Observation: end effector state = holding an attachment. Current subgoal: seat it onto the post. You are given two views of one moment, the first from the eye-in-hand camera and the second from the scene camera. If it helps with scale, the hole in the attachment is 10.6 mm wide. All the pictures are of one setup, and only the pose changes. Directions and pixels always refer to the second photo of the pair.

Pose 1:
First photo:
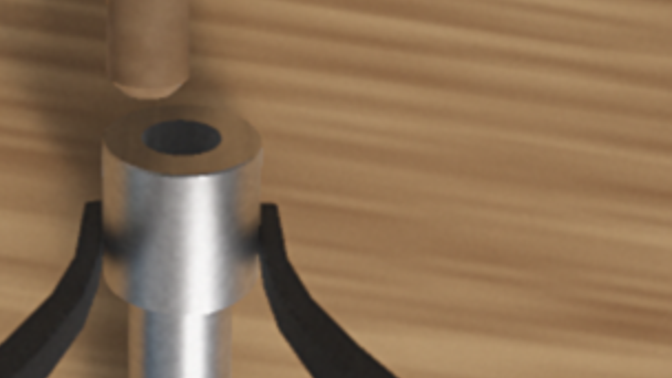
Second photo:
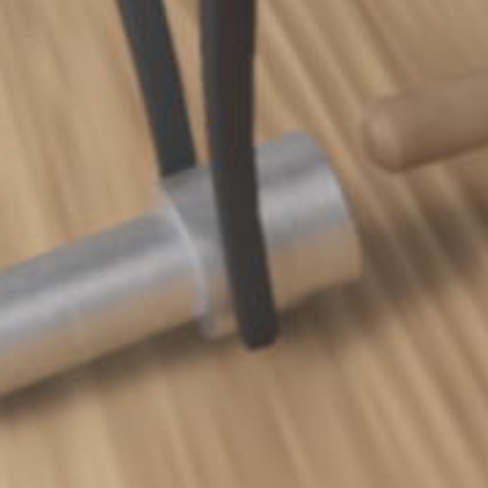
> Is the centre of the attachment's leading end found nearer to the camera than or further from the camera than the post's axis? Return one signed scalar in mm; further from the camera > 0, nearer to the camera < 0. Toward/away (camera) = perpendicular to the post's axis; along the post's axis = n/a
-2

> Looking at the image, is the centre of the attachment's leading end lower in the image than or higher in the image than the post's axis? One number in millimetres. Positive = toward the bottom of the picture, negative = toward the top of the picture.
6
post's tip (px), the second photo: x=369, y=141
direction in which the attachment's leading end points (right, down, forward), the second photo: [0.90, -0.35, 0.27]

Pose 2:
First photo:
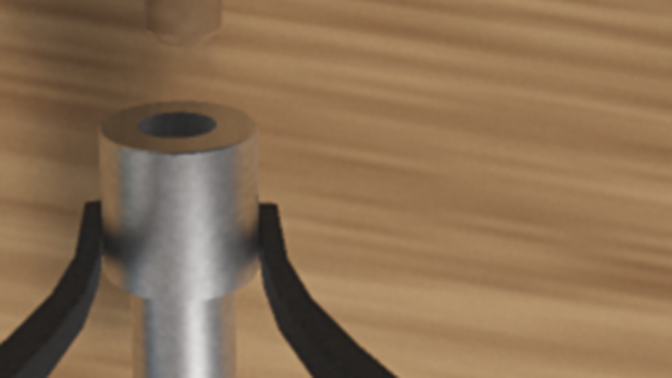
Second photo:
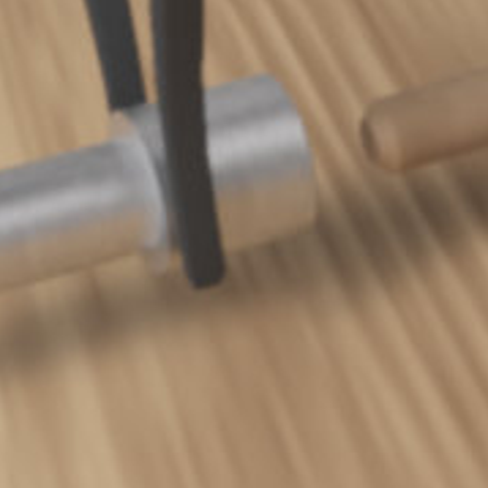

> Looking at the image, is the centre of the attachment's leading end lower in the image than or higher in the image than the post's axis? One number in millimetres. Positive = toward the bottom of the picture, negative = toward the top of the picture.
-2
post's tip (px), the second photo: x=369, y=141
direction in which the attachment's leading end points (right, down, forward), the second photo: [0.90, -0.26, 0.35]

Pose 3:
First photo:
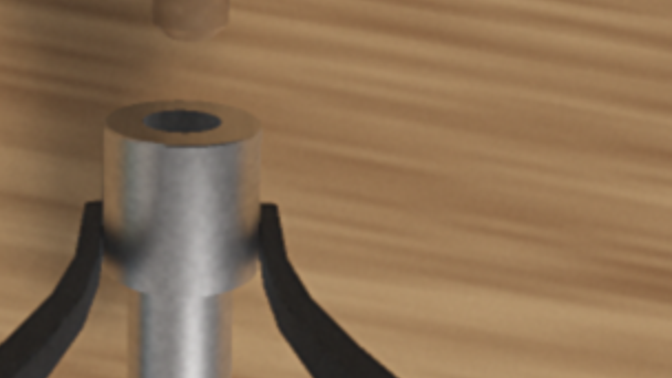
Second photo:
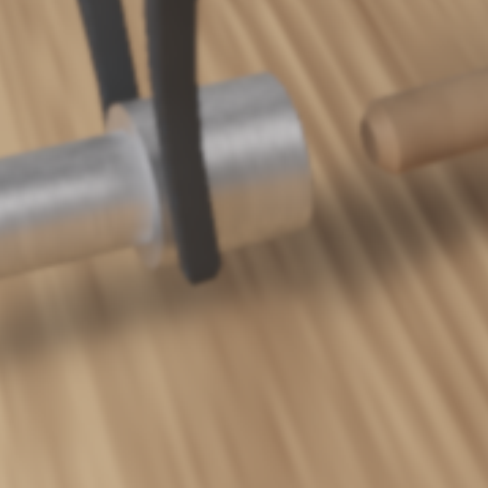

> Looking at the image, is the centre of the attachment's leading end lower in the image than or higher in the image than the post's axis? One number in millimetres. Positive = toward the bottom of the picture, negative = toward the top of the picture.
-2
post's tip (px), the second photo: x=369, y=141
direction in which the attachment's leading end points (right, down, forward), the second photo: [0.91, -0.22, 0.35]

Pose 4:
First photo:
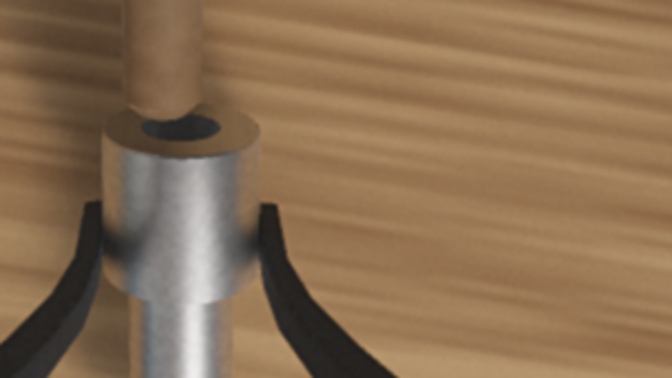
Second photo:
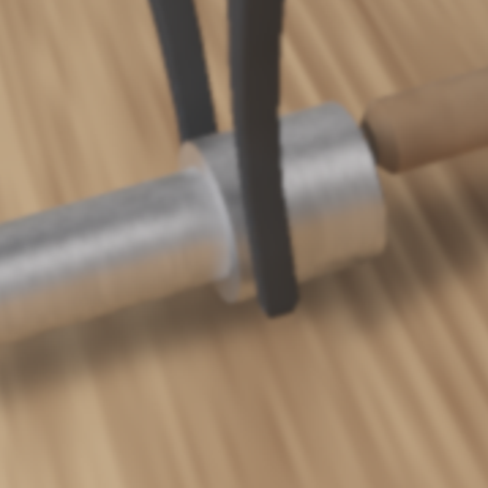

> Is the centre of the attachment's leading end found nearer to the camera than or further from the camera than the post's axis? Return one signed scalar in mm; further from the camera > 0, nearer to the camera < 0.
0

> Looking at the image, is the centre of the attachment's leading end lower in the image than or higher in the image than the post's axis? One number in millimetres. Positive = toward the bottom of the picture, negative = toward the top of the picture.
4
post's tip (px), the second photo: x=369, y=141
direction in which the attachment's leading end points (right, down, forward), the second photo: [0.91, -0.27, 0.32]

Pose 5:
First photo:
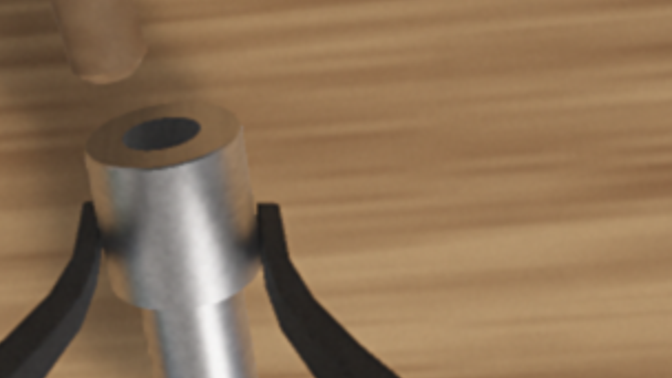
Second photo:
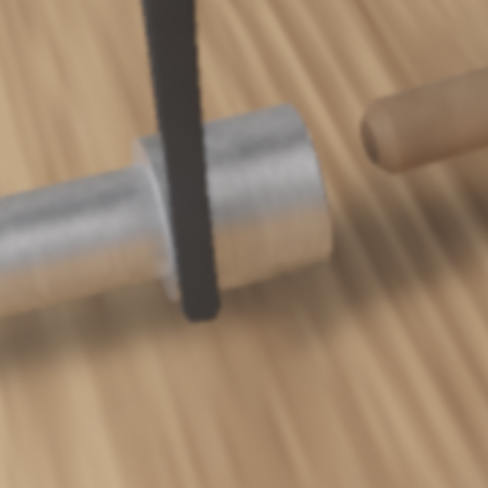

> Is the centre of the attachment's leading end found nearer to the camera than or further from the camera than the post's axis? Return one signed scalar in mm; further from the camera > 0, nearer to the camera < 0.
-3

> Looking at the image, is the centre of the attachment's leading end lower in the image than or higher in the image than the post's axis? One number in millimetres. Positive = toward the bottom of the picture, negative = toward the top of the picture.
3
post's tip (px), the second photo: x=369, y=141
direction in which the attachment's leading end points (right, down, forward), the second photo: [0.94, -0.23, 0.23]
